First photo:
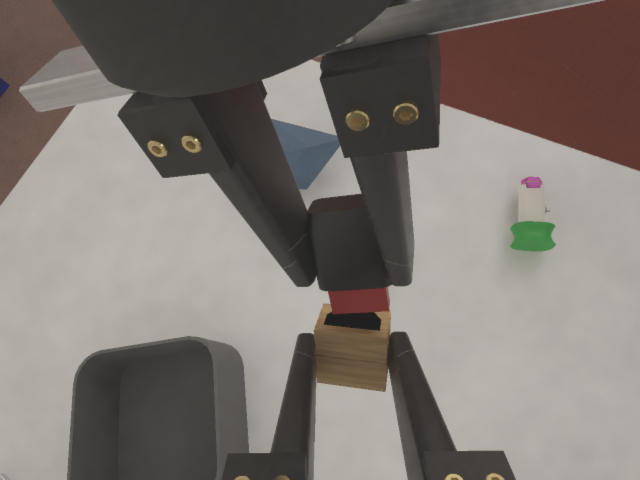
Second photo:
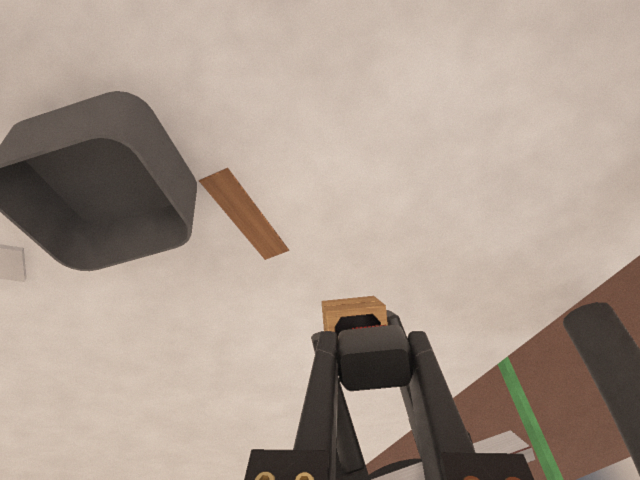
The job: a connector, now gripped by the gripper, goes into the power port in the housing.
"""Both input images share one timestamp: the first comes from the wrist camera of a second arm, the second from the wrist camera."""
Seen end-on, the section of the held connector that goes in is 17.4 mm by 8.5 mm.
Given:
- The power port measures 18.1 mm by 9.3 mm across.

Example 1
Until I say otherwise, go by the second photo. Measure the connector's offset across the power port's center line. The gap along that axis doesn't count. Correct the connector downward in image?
No

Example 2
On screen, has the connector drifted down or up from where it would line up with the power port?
Down

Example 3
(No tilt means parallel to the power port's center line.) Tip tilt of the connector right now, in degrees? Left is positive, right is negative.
-9°

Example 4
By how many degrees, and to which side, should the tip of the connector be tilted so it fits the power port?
9° to the left

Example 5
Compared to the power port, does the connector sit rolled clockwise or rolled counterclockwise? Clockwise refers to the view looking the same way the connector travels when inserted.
counterclockwise
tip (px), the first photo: (362, 304)
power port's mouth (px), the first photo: (353, 318)
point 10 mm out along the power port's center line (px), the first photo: (353, 293)
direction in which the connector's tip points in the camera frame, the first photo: [0.19, 0.89, 0.42]
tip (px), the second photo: (370, 337)
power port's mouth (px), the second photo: (357, 327)
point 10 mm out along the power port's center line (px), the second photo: (362, 333)
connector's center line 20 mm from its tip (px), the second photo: (373, 354)
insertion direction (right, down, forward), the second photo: [-0.08, -0.04, 1.00]
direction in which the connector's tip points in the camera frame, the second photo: [0.07, -0.05, 1.00]
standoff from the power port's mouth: 7.6 mm
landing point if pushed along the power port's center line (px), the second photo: (366, 332)
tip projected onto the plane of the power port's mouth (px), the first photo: (362, 324)
